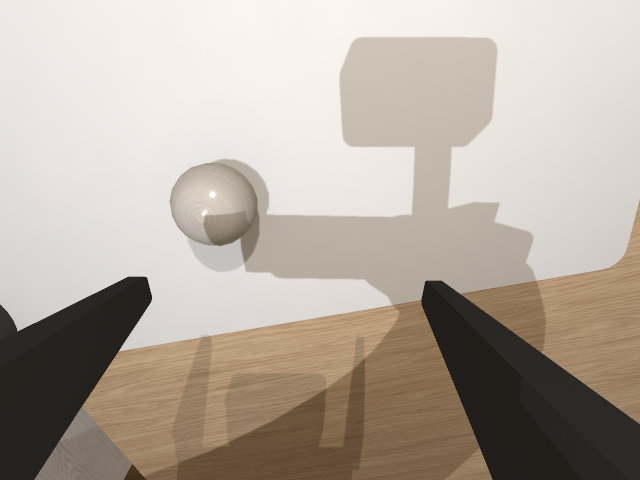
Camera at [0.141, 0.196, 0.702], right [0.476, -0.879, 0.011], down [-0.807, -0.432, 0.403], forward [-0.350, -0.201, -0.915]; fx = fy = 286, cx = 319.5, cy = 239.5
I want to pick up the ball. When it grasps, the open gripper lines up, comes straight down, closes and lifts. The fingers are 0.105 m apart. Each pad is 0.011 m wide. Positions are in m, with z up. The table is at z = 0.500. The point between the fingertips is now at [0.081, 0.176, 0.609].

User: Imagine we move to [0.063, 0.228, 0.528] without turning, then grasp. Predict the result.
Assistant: It's held firmly, and lifts cleanly.
